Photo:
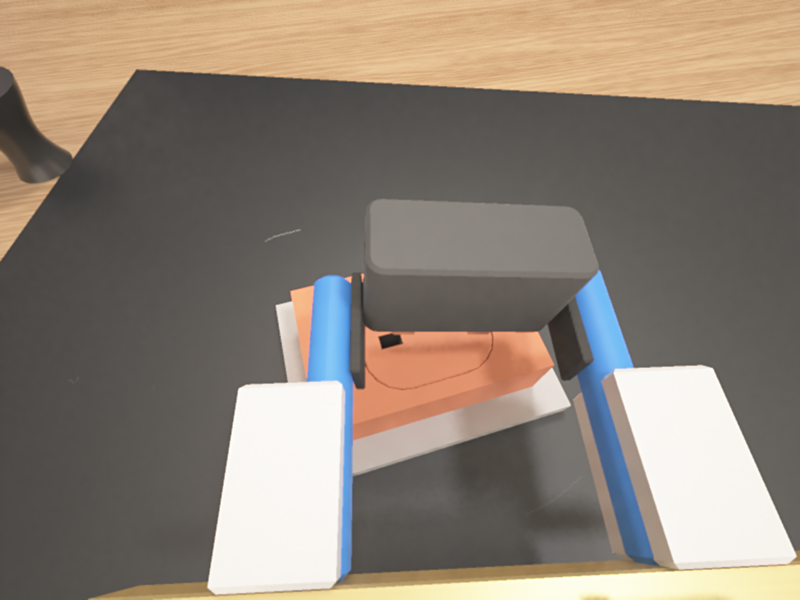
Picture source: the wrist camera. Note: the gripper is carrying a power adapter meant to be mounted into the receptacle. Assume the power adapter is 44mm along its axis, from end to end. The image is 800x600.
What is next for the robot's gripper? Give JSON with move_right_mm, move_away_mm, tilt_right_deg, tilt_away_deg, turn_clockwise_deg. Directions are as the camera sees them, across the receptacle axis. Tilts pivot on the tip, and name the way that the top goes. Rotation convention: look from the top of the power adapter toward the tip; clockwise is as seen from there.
{"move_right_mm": -4.6, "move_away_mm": 2.1, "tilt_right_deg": -6, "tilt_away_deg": -1, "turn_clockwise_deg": -14}
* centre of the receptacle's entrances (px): (424, 331)
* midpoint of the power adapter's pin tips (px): (440, 328)
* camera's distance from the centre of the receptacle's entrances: 12.4 cm
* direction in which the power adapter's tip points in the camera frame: [-0.10, 0.48, 0.87]
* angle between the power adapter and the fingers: 89.8°
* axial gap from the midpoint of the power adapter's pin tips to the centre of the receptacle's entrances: 8.1 mm
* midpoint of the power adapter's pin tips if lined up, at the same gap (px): (425, 319)
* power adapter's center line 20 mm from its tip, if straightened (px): (447, 294)
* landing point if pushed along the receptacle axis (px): (437, 339)
